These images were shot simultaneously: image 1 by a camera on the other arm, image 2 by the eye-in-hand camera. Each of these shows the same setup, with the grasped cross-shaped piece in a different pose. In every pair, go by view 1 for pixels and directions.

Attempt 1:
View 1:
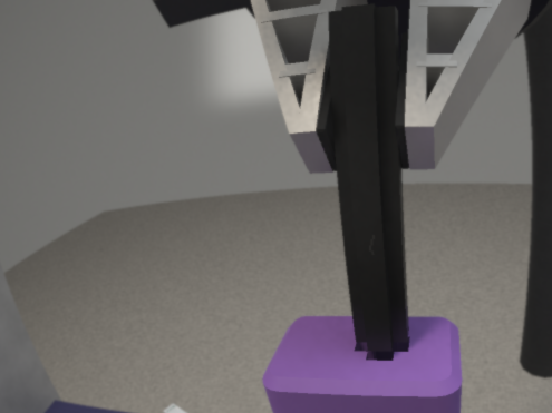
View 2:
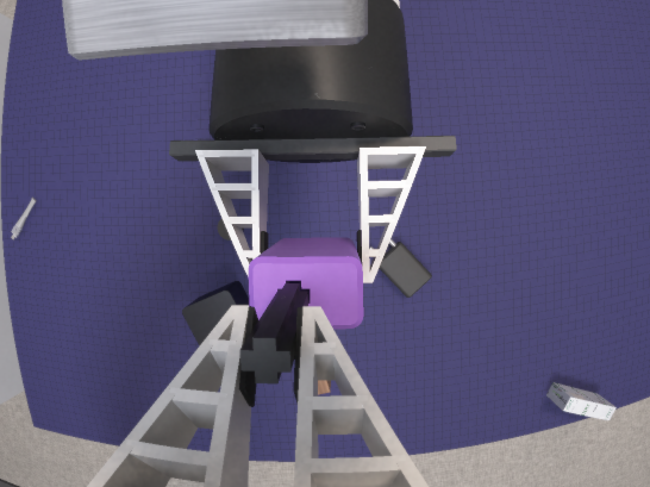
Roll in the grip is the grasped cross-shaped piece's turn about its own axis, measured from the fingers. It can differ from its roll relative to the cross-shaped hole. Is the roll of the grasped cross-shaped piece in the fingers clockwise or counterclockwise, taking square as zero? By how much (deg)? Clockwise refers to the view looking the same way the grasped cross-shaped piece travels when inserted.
0°
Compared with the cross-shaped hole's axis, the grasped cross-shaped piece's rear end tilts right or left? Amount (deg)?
0°
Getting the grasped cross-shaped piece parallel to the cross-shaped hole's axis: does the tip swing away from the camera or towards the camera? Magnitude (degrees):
0°
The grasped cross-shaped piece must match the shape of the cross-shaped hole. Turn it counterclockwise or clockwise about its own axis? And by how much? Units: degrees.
0°

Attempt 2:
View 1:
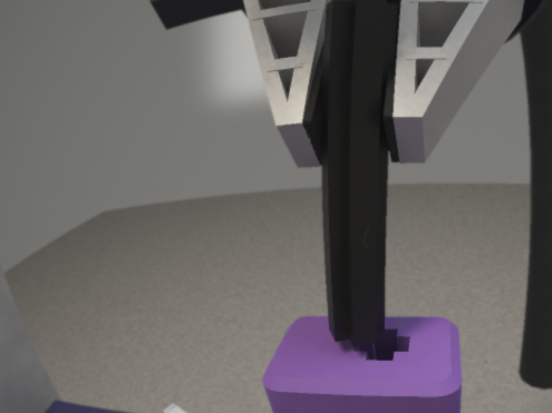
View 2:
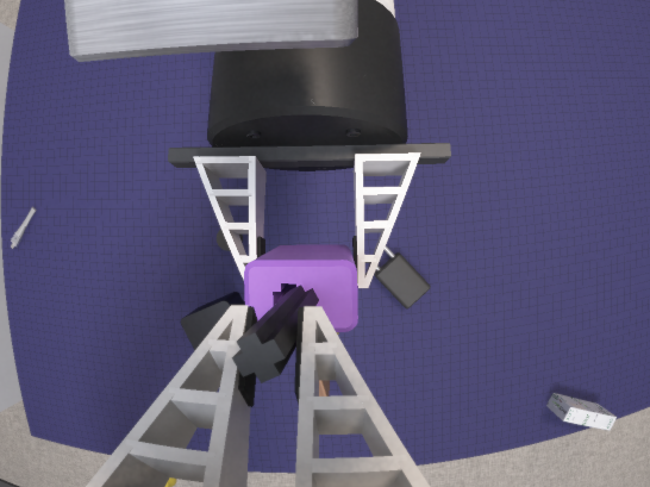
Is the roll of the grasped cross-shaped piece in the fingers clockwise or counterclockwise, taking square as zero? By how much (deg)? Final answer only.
Counterclockwise, 28°
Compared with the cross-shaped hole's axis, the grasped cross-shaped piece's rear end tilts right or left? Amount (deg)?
Right, 4°
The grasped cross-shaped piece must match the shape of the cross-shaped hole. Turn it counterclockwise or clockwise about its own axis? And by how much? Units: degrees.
Clockwise, 28°
